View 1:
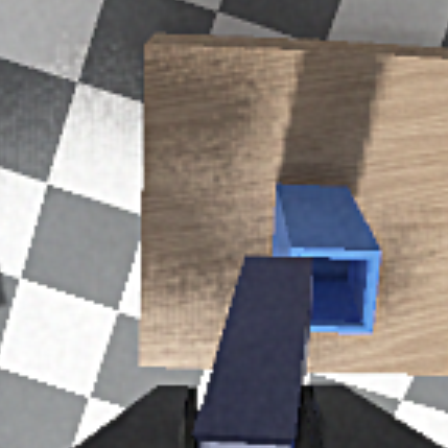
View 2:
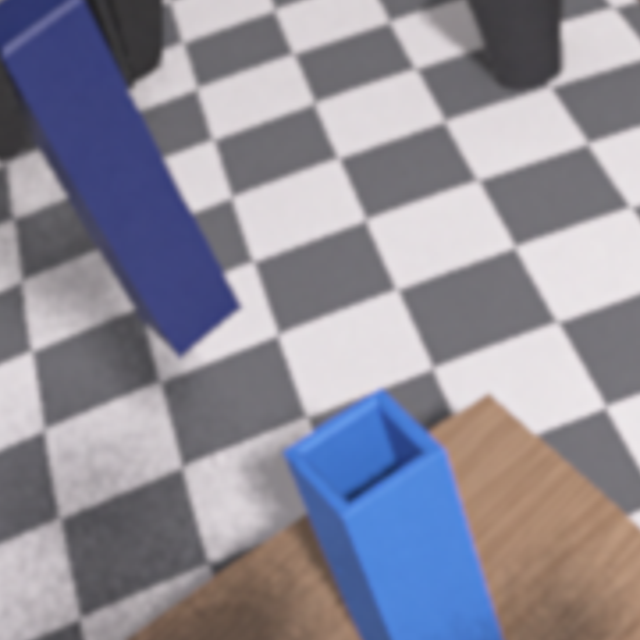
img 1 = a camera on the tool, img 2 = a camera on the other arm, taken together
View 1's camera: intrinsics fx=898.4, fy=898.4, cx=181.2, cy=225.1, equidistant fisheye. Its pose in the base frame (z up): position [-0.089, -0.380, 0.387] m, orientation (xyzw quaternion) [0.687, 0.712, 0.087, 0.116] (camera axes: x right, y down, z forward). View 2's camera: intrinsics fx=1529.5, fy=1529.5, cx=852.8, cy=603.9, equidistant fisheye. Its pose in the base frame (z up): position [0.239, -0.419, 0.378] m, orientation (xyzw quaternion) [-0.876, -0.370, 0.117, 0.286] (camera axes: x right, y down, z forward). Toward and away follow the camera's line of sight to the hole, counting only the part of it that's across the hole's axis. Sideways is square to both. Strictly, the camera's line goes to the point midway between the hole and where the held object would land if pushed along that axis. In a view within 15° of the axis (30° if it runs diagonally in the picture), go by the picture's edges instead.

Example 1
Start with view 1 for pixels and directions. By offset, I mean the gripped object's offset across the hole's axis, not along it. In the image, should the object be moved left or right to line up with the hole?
Right

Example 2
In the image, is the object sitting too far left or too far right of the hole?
Left

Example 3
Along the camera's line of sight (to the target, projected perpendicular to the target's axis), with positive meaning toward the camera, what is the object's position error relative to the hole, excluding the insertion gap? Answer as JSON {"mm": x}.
{"mm": 22.5}

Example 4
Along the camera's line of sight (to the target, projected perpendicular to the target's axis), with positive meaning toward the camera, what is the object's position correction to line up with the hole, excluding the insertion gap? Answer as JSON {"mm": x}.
{"mm": -22.5}

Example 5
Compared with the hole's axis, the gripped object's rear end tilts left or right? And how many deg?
Left, 7°

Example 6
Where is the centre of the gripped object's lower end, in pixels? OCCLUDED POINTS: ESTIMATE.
(278, 286)

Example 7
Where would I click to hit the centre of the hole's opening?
(332, 291)

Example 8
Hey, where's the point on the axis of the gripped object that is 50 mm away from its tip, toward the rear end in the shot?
(261, 383)

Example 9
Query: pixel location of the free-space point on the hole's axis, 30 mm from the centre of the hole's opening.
(345, 330)

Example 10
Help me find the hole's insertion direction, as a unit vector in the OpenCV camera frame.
[0.05, -0.28, 0.96]

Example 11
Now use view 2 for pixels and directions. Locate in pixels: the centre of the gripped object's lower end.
(193, 316)

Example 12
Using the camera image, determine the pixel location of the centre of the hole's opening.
(362, 449)

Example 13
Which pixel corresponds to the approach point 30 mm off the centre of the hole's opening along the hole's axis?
(329, 354)

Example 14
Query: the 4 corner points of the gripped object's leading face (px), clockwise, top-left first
(148, 322), (203, 277), (239, 310), (182, 357)

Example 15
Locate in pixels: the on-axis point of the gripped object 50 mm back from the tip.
(96, 146)

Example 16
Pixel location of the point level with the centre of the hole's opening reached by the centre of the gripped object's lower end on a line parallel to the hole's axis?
(251, 457)

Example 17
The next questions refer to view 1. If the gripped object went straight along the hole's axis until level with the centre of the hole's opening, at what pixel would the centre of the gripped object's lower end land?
(269, 234)
